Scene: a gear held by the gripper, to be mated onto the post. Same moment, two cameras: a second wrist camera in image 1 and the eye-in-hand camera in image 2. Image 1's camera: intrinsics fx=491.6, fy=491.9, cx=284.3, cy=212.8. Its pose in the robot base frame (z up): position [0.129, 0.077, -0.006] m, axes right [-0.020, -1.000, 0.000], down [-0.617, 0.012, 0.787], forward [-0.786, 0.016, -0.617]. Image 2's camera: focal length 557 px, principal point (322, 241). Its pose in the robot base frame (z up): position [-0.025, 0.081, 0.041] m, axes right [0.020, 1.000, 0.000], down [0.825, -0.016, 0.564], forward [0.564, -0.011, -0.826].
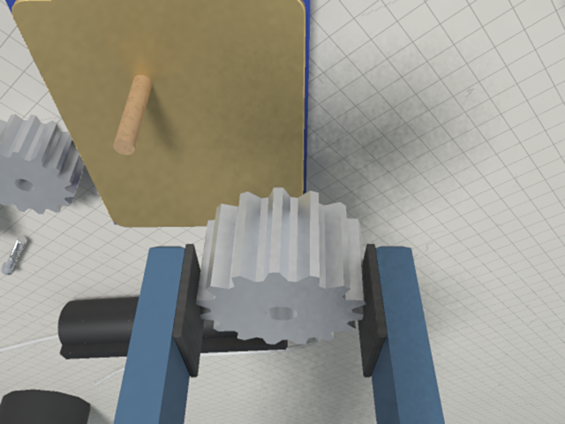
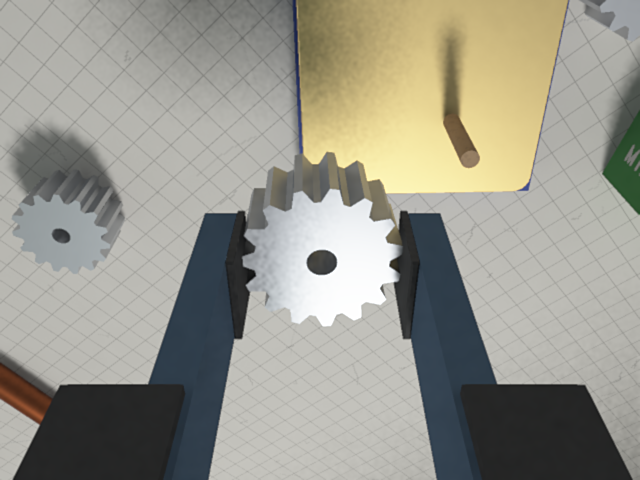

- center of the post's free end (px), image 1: (123, 147)
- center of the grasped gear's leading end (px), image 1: (284, 235)
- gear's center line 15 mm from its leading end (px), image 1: (281, 298)
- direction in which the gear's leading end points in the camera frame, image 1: [0.03, -0.81, 0.58]
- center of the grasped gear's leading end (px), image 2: (319, 218)
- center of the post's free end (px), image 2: (470, 159)
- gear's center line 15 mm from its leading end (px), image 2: (321, 254)
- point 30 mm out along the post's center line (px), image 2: (499, 218)
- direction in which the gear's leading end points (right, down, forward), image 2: [-0.03, -0.52, 0.85]
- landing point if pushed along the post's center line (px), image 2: (320, 163)
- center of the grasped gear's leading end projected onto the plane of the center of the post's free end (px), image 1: (284, 143)
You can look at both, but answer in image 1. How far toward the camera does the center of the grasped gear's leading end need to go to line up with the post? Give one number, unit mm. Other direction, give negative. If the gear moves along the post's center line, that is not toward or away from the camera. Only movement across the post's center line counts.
-10.5
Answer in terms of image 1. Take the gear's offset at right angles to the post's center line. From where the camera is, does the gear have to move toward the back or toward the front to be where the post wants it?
back
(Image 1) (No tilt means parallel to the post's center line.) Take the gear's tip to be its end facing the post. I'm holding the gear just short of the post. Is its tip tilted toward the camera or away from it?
Toward the camera.
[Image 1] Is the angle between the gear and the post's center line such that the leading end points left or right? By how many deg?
right, 1°
